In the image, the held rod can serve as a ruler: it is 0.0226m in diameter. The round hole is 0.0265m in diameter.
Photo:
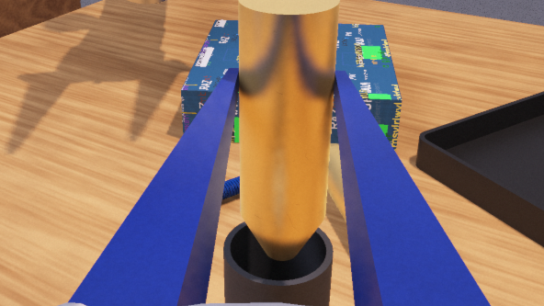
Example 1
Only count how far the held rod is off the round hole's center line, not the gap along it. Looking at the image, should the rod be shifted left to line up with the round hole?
Yes

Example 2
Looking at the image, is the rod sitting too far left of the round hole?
No

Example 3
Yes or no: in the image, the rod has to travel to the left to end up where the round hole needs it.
Yes

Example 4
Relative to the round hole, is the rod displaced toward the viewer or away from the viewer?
Toward the viewer

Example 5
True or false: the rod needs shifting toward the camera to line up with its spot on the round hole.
False
